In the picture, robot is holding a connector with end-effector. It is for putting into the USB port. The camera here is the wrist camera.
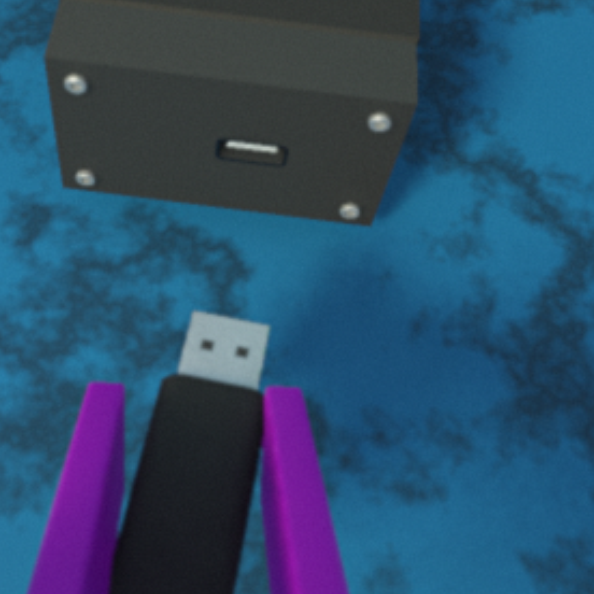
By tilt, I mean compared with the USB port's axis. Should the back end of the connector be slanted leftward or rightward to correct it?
It should be slanted rightward.
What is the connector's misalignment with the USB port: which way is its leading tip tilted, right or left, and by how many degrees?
Right, 6 degrees
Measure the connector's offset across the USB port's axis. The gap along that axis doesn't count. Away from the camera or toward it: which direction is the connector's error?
Toward the camera.
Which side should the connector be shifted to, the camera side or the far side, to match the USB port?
The far side, 14.5 mm.
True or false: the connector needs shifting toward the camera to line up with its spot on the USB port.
False
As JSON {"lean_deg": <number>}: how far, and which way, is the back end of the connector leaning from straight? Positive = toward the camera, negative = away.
{"lean_deg": 6}
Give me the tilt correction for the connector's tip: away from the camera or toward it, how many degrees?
Toward the camera, 6°
